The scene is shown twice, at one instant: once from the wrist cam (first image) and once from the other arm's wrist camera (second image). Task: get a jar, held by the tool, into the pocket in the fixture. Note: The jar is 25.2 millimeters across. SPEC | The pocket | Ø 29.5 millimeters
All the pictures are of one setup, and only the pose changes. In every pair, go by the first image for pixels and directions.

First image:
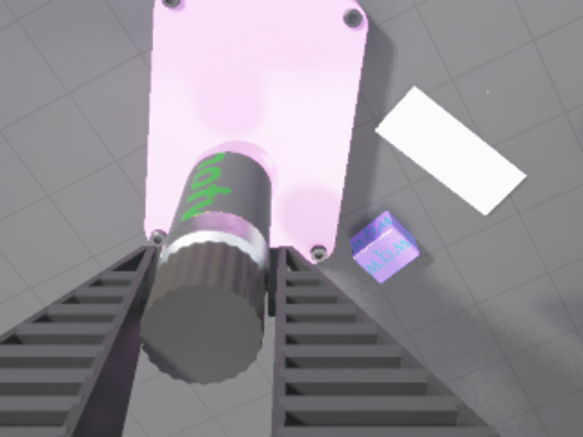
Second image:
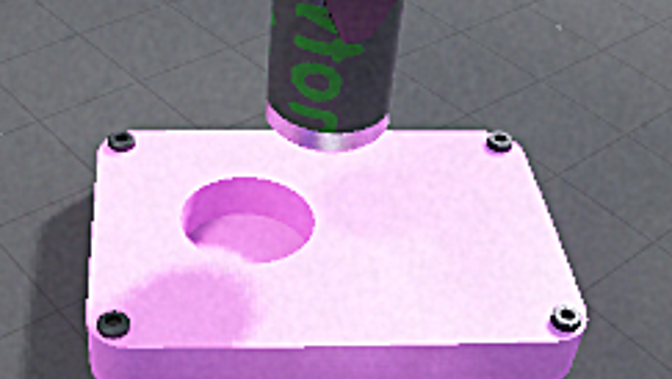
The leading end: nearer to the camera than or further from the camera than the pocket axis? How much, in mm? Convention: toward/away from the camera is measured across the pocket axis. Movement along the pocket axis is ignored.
15.1 mm nearer
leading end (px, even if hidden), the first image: (230, 178)
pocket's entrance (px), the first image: (238, 177)
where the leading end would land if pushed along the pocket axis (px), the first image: (239, 139)

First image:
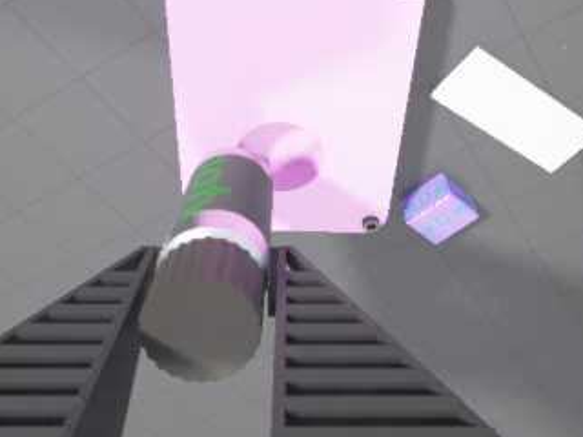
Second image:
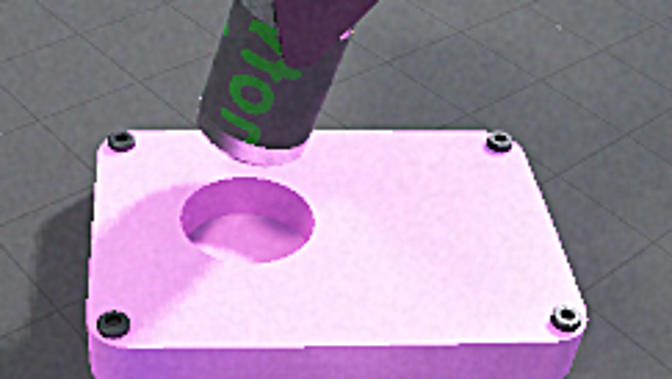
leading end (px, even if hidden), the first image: (232, 182)
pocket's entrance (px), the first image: (280, 157)
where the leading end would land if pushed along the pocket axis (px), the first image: (237, 155)
